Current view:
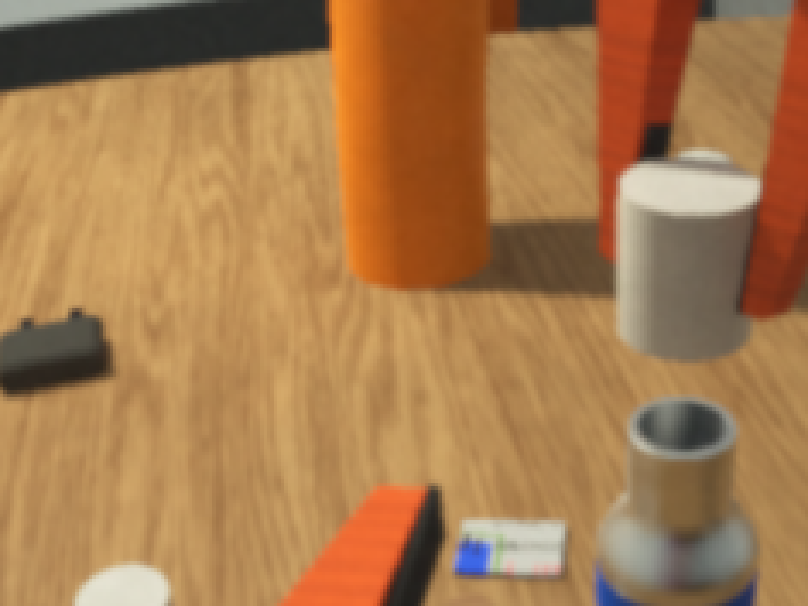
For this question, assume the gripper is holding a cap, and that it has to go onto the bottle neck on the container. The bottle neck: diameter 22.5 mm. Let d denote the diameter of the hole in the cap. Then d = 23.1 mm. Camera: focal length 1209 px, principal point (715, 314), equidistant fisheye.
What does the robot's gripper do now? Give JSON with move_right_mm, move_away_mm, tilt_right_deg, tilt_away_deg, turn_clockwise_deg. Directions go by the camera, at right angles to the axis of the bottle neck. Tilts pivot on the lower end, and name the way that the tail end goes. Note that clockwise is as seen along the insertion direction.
{"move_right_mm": 0.2, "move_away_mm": 0.1, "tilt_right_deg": 0, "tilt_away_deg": 0, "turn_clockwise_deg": 0}

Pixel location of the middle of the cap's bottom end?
(684, 328)

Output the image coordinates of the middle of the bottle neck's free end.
(682, 425)

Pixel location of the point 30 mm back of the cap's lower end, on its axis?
(690, 186)

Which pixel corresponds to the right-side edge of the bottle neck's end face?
(734, 427)

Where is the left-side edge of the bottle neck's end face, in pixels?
(629, 423)

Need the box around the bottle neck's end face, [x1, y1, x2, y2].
[630, 396, 734, 456]

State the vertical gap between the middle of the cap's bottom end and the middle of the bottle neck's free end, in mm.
23 mm

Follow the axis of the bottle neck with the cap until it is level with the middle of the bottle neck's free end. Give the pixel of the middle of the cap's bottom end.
(681, 425)
